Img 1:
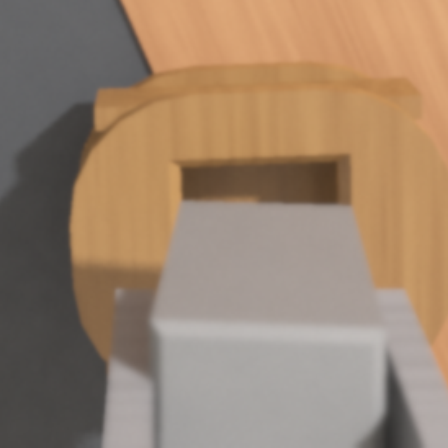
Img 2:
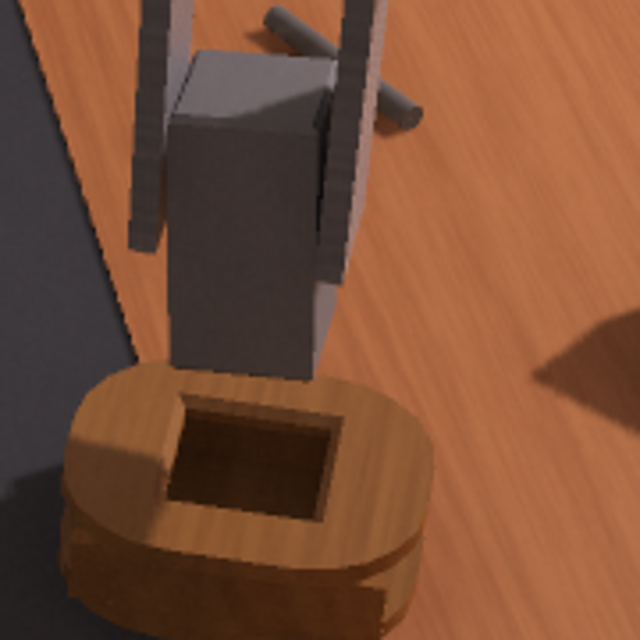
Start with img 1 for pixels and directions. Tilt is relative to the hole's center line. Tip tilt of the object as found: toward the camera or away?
As found, the tip is tilted 5° away from the camera.

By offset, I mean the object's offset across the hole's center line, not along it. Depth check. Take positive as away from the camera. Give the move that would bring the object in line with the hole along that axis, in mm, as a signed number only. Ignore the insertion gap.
+2.5

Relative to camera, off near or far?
Near

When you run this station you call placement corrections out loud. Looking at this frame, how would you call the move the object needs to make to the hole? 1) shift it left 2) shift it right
2

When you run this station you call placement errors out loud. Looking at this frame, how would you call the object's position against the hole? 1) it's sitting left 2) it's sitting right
1

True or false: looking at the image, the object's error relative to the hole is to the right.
False

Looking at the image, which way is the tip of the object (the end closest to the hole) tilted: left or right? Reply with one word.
right

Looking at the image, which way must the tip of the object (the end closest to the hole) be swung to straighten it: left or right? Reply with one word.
left

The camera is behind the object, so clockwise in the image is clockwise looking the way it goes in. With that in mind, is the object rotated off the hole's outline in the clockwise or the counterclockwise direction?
It's rotated off in the clockwise direction.
